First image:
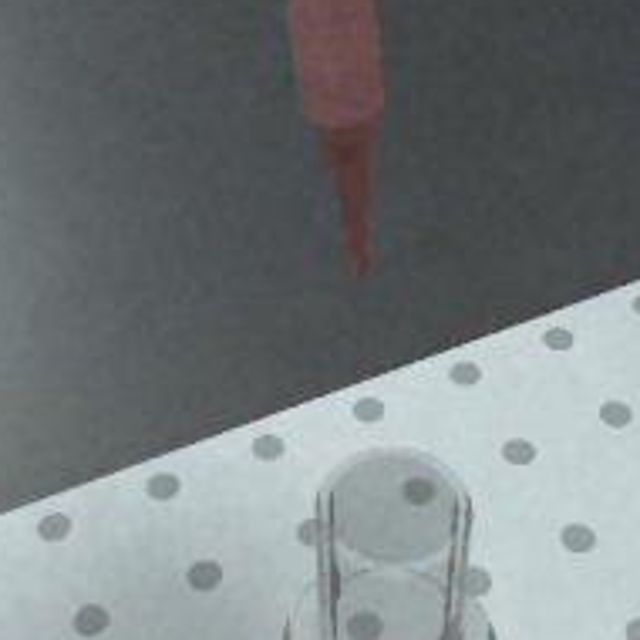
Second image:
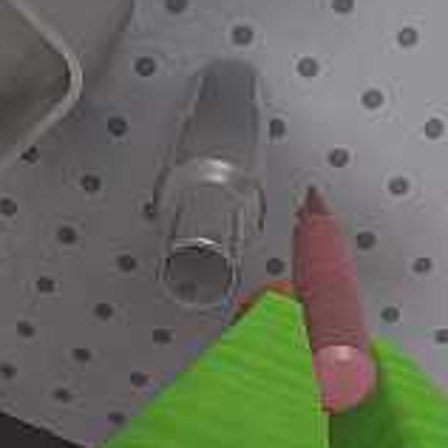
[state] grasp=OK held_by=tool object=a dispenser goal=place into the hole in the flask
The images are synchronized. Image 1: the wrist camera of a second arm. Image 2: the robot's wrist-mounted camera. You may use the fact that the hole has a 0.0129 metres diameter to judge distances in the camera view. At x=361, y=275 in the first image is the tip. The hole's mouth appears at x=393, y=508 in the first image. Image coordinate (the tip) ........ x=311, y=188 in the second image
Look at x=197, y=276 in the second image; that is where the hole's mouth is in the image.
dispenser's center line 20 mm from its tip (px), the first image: x=344, y=127
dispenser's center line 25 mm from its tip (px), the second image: x=319, y=245
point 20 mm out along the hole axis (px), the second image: x=187, y=339
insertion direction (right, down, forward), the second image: [-0.02, -0.30, 0.95]
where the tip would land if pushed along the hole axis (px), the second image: x=311, y=179
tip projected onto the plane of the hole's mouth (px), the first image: x=361, y=297
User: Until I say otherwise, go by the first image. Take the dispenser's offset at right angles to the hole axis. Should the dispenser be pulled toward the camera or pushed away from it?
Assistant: pulled
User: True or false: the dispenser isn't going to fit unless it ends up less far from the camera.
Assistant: True
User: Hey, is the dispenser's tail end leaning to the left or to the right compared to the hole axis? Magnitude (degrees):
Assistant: 5.0° left
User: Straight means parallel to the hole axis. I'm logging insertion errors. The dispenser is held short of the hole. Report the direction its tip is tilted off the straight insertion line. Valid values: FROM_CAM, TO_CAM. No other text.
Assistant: TO_CAM
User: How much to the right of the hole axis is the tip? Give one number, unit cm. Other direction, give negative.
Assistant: -0.37
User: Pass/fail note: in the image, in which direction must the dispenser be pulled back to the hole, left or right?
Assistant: Right
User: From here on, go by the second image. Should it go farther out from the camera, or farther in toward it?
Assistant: Farther out from the camera, 21.2 mm.
